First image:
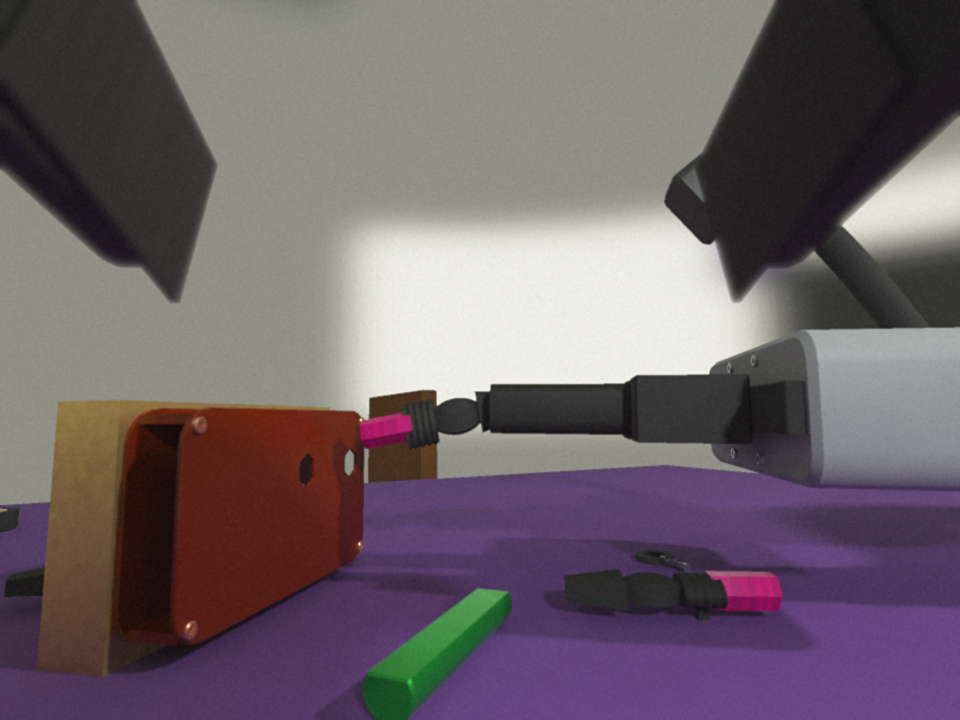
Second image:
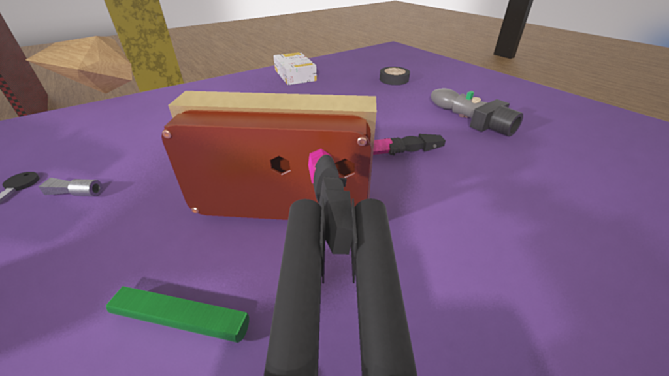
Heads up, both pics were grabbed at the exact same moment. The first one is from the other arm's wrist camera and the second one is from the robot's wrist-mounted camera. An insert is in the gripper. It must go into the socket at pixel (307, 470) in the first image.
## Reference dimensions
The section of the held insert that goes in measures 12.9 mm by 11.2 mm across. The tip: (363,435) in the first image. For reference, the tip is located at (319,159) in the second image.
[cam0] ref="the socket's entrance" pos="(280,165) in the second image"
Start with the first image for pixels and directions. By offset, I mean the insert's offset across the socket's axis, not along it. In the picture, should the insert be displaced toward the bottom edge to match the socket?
Yes
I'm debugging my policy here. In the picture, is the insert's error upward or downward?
Upward
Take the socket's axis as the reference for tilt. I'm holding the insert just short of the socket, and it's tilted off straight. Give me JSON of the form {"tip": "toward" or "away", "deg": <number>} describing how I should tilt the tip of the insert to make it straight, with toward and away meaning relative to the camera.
{"tip": "away", "deg": 13}
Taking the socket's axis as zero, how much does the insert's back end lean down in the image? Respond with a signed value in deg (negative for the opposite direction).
-11
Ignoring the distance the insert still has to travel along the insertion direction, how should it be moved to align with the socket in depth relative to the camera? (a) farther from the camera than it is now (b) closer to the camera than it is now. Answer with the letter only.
b
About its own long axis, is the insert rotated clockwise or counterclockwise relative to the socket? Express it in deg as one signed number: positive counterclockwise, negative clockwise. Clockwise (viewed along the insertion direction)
-9
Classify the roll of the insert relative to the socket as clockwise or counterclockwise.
clockwise
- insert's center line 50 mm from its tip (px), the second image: (333,207)
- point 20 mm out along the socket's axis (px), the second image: (272,186)
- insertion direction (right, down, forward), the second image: [0.08, -0.61, 0.78]
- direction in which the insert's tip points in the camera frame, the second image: [-0.15, -0.46, 0.88]
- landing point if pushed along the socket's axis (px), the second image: (322,148)
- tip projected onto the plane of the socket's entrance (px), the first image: (338,435)
